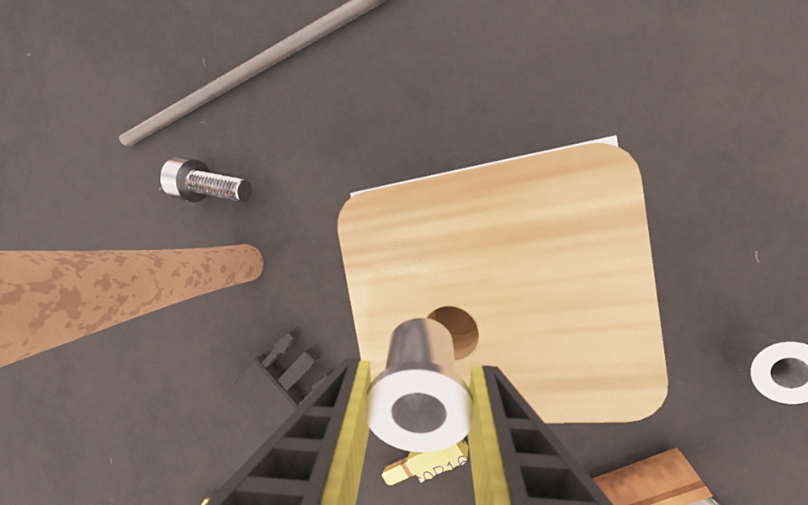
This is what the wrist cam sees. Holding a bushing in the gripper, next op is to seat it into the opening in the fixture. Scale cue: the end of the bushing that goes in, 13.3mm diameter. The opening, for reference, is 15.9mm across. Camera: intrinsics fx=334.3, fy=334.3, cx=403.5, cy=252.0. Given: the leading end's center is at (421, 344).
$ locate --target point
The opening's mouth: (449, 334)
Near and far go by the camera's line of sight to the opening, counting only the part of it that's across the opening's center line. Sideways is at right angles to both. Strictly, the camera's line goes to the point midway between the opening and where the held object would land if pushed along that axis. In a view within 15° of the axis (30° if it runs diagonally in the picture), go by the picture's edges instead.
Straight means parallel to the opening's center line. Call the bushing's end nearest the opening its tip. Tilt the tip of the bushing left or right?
Right
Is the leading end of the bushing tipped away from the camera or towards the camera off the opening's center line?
Towards
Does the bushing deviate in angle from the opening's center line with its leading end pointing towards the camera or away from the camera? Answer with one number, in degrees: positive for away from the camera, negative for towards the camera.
-12
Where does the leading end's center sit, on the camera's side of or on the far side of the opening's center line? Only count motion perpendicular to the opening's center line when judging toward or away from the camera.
Camera's side
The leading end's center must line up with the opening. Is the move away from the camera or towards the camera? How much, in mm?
4.4 mm away
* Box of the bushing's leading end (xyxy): [389, 317, 452, 369]
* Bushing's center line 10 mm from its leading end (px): (419, 379)
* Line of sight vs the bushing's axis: 38 deg
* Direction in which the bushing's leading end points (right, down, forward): [0.07, -0.39, 0.92]
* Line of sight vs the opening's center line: 21 deg
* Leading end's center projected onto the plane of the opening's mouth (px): (439, 312)
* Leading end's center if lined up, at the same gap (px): (435, 373)
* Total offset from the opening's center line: 6.8 mm
